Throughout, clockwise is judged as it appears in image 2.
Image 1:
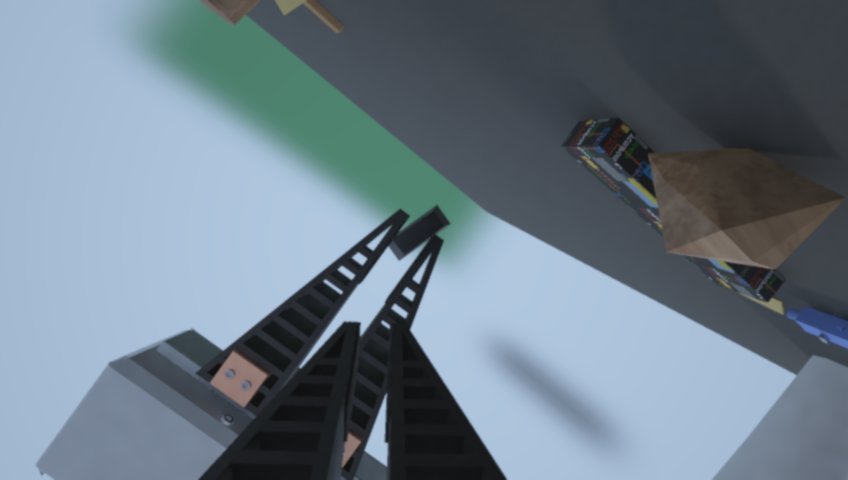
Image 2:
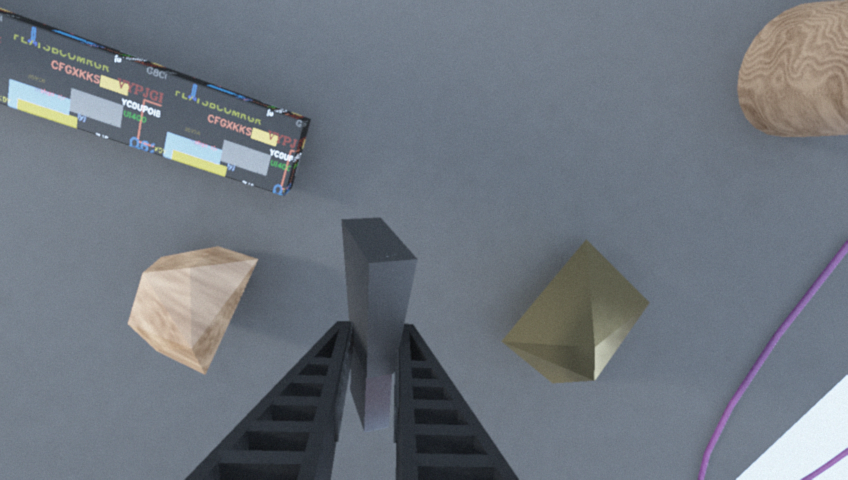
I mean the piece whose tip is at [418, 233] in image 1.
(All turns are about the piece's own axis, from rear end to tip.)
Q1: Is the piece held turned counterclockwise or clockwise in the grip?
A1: Counterclockwise
